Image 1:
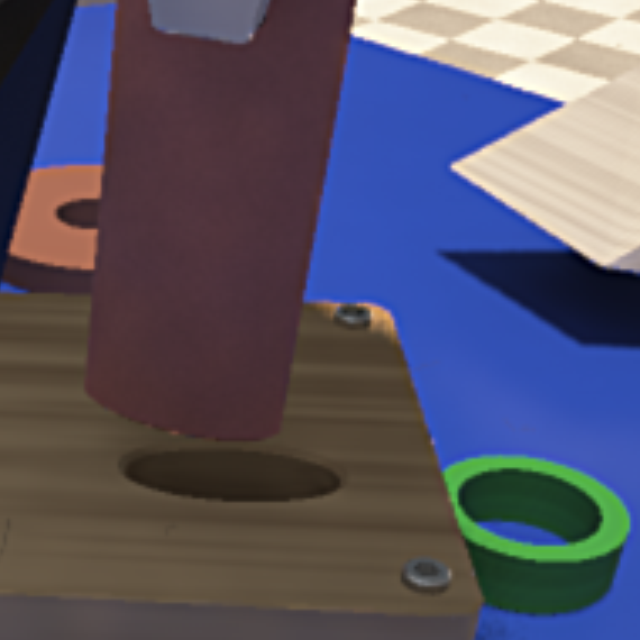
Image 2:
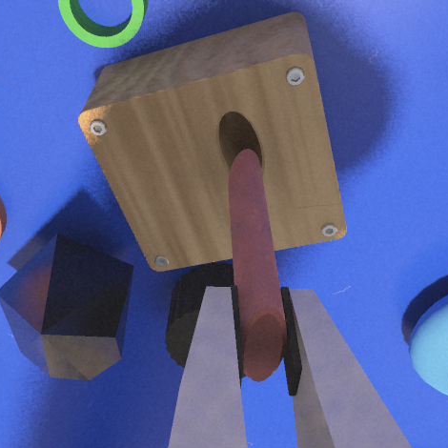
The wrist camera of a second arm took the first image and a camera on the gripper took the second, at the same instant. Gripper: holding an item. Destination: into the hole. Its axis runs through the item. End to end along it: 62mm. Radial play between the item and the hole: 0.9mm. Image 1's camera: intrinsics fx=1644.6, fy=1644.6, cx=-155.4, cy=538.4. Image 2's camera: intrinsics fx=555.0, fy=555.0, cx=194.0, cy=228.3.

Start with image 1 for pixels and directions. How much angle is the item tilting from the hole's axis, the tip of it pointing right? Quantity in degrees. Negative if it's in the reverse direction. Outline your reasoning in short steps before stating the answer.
Tip at (179, 414)
30 mm back along its center line: (211, 171)
If it were straight, that would be at (207, 161)
The difference has a component of 5.4 px right
At about 10.05 px/mm, that's 5.4 / 10.05 = 0.5 mm
Its rear end leans asin(0.5 / 30) = 1° that way, so its tip points left
Final answer: -1
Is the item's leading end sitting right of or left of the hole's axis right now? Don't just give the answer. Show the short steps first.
Tip at (179, 414), hole at (232, 470)
Gap along the axis ≈ 6.9 mm
Pushed straight in, it lands at (174, 465)
Its miss has a component of 58.5 px left
Scale that way ≈ 8.92 px/mm
Offset = 58.5 / 8.92 = 6.6 mm
Final answer: Left
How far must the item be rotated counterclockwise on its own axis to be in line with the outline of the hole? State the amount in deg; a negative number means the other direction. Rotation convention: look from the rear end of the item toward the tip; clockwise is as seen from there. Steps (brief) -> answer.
Across its tip, its midline runs from (95, 393) to (267, 435)
Matched to the hole, that would run from (90, 409) to (270, 418)
So it's rolled about 19° clockwise
Final answer: +19
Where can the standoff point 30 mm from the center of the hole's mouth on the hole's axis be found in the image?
(264, 228)
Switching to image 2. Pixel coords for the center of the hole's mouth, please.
(240, 149)
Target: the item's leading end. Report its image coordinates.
(244, 181)
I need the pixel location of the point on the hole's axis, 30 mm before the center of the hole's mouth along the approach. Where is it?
(238, 212)
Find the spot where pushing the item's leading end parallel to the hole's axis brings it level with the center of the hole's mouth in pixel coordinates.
(244, 168)
